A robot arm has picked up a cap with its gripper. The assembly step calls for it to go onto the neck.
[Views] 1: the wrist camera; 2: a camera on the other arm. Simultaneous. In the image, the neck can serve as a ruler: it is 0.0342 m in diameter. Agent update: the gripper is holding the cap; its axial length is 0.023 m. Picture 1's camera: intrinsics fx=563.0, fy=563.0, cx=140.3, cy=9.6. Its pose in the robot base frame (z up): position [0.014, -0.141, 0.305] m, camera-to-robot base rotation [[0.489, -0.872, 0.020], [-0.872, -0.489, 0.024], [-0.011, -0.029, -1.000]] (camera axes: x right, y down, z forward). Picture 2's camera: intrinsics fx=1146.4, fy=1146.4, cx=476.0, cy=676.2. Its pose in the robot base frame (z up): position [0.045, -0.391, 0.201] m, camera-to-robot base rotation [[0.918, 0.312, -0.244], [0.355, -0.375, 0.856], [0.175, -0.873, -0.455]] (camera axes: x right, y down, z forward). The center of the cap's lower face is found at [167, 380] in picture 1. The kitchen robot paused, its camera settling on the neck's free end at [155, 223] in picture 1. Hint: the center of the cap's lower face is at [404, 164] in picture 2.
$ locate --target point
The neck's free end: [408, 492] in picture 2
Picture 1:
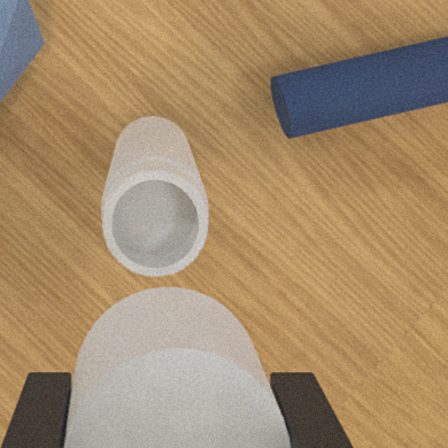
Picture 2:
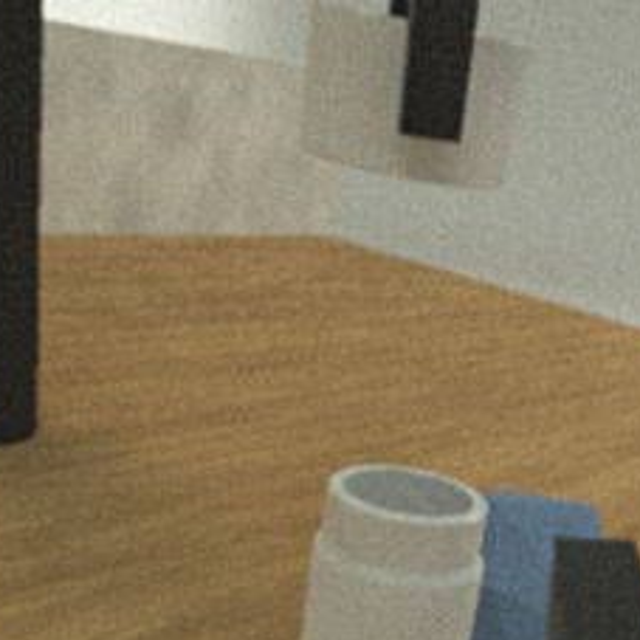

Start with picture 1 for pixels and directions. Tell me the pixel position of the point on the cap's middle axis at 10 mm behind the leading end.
[171, 413]
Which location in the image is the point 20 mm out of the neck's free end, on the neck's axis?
[156, 248]
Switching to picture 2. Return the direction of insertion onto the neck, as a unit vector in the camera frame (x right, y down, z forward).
[-0.18, 0.87, 0.46]
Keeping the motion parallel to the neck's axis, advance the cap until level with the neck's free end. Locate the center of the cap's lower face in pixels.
[359, 488]
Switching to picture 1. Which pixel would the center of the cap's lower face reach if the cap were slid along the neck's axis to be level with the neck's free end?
[160, 257]
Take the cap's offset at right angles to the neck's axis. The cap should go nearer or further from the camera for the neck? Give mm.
Nearer, 10.6 mm.
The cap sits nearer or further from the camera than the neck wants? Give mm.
Further, 10.6 mm.
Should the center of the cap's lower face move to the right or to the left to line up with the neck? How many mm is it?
1.1 mm left
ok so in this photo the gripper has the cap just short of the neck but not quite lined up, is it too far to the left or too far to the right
too far to the right
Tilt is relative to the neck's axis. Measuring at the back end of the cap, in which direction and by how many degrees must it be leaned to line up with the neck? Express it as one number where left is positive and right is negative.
+2°
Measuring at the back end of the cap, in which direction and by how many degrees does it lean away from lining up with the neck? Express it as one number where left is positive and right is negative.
-2°
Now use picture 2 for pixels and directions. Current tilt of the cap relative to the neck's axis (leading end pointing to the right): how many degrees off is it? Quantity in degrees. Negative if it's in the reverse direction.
0
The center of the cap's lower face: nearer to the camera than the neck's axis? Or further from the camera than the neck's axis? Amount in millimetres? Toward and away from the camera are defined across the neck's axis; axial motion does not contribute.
2.8 mm nearer
